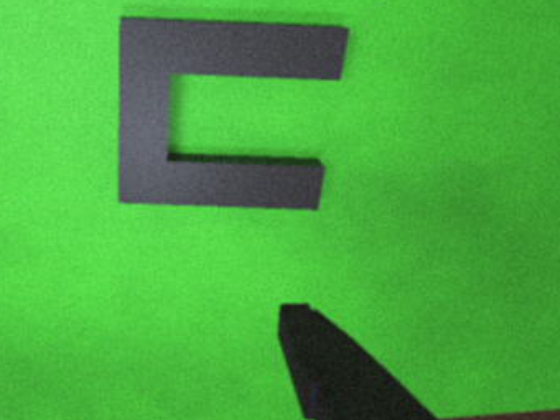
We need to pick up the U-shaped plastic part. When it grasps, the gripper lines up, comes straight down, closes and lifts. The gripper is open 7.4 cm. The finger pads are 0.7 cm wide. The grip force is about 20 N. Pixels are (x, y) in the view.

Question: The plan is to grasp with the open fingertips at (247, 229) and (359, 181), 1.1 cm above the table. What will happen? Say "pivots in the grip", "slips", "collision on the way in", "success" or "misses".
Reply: slips
